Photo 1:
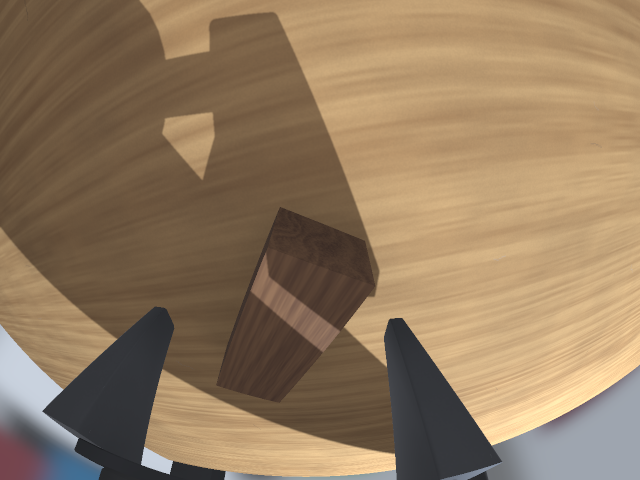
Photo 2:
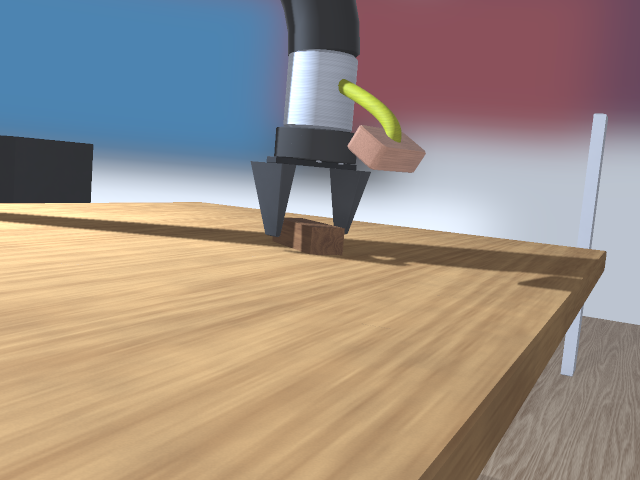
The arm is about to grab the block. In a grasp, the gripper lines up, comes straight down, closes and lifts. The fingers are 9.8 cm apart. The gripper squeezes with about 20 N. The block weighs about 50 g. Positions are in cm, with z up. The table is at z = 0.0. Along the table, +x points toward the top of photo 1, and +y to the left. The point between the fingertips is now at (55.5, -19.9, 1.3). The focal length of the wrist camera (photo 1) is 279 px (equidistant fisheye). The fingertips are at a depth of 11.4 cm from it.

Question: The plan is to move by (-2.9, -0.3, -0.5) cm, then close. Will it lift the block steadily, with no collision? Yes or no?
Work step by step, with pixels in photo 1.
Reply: Open fingertips: (196, 346) and (380, 354)
Their height above the table: 0.8 cm
Way in: clear.
The fingers overlap it by 1.8 cm from their tips.
Width at the pads: 4.0 cm
Once gripped, the pads press on it about 5° from head-on.
Weight: about 50 g
Center of mass: (277, 327), 3.1 cm horizontally from the middle of where it's gripped
The pads can hold that.
Answer: Yes

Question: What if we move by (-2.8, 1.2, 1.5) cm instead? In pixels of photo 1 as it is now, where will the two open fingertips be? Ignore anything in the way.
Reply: (160, 372) and (354, 390)
